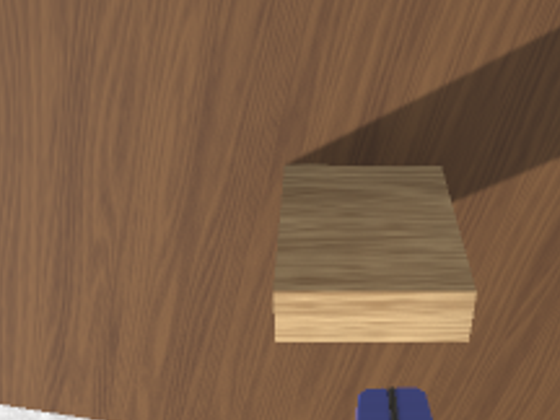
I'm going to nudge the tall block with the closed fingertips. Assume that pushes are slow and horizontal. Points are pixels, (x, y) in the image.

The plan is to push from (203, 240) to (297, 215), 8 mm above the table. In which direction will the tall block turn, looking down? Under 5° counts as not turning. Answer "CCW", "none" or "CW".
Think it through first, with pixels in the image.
In the image, it goes mostly right.
The center of mass is at (367, 244). Projected to the push's height, it's at (363, 197).
The push's line passes through the center of mass.
Pushing right, through the center of mass, slides it with almost no turn.
Answer: none
